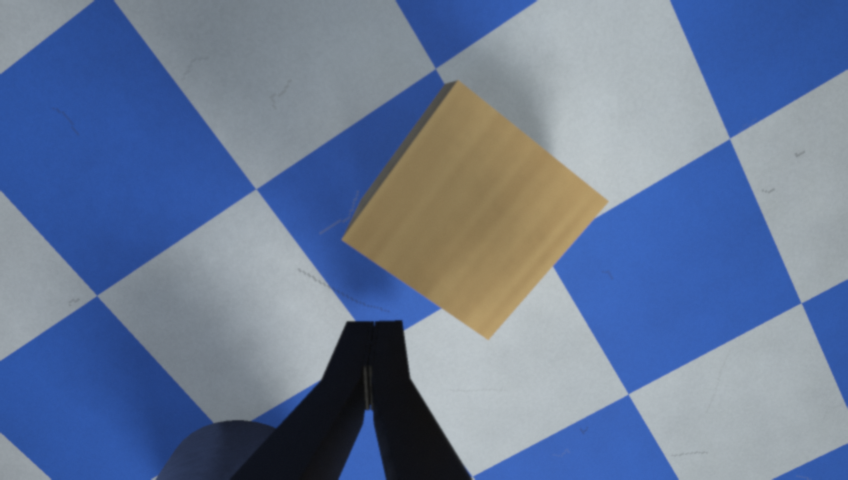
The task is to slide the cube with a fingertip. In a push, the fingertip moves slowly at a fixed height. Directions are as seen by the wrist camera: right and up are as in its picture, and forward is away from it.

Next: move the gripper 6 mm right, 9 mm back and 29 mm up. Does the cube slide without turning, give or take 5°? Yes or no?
No
